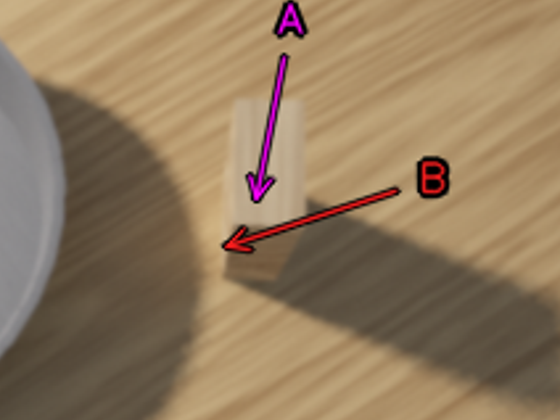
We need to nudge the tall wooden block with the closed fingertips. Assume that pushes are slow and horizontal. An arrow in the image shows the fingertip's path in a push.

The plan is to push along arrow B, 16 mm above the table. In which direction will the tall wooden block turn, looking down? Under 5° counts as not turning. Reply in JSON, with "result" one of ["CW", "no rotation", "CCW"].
{"result": "CW"}
